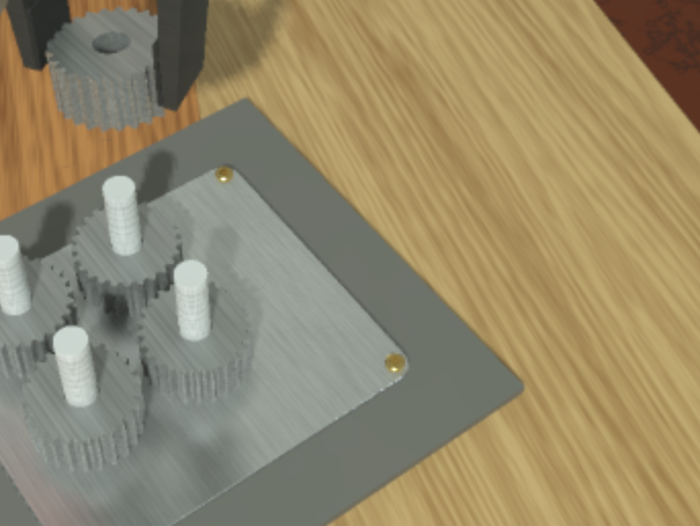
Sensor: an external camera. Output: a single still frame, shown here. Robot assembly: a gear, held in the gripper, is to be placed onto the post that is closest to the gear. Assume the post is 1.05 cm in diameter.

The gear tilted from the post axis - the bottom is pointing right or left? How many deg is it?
2 deg right
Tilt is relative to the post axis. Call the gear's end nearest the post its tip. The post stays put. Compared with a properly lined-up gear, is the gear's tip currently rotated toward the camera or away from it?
The tip is rotated 10° toward the camera.
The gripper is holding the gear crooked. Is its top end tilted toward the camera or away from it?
away
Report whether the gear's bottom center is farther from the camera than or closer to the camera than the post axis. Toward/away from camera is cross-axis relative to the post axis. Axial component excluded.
closer
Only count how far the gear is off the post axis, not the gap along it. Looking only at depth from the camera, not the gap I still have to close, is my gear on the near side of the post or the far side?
It's on the near side.
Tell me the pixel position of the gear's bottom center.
x=119, y=92
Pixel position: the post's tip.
x=118, y=187
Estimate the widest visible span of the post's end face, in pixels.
32
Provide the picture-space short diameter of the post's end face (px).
24
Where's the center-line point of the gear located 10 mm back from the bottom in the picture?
x=114, y=65
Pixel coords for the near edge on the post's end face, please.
x=120, y=199
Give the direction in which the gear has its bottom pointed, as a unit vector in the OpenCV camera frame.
[0.04, 0.75, 0.67]
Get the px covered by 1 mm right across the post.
3.1
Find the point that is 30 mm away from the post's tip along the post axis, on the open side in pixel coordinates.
x=110, y=125
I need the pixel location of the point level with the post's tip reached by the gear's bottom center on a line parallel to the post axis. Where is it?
x=132, y=191
